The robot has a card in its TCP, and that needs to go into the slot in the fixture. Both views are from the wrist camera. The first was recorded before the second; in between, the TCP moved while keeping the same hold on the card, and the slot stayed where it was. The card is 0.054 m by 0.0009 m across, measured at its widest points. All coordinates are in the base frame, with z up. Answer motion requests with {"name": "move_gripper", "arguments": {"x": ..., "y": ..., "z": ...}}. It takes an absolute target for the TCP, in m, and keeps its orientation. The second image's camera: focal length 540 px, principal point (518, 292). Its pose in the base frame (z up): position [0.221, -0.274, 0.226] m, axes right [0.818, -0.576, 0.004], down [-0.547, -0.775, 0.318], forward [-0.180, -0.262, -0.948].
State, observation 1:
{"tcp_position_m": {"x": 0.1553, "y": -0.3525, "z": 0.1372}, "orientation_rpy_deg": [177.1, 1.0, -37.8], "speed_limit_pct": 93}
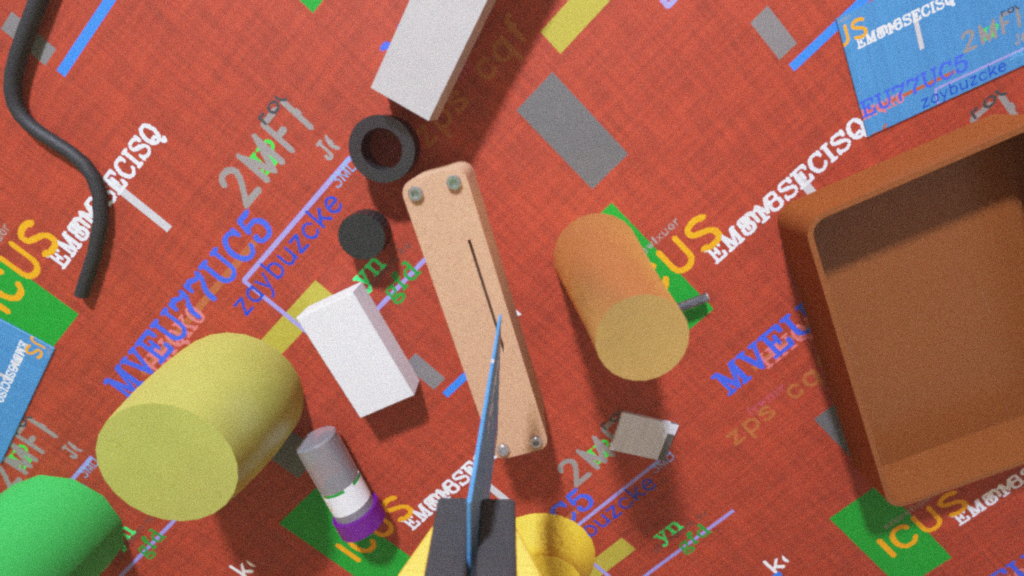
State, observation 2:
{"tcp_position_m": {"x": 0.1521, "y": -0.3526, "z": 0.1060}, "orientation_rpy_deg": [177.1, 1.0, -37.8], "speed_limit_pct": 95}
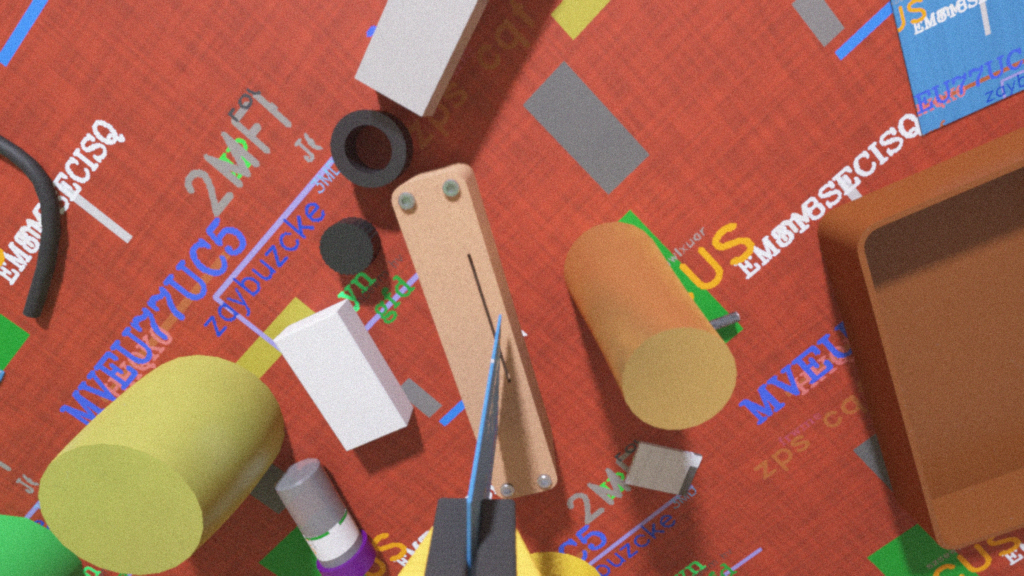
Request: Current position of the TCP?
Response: {"x": 0.1521, "y": -0.3526, "z": 0.1060}
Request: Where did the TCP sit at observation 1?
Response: {"x": 0.1553, "y": -0.3525, "z": 0.1372}
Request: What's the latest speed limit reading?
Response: 95%
